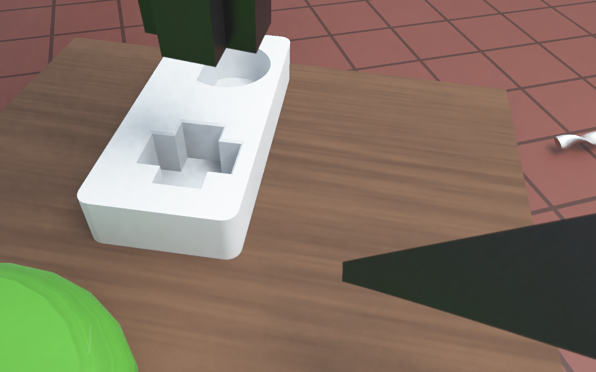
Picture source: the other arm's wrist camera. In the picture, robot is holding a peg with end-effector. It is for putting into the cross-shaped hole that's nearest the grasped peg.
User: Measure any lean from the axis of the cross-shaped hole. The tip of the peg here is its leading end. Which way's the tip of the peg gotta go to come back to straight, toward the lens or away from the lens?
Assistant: Toward

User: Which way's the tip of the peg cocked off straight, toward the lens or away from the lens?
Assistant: Away

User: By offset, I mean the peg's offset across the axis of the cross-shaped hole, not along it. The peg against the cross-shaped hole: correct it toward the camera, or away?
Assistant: away

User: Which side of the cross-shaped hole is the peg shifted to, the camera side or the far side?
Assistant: The camera side, 4 mm.

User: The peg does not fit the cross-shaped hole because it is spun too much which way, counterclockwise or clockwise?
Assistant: clockwise

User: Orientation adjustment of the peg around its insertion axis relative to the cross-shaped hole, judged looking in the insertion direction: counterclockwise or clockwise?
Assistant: counterclockwise

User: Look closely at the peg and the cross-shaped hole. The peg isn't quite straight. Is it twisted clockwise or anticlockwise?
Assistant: clockwise

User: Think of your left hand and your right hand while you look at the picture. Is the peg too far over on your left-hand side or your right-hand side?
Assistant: It's too far over on the right-hand side.
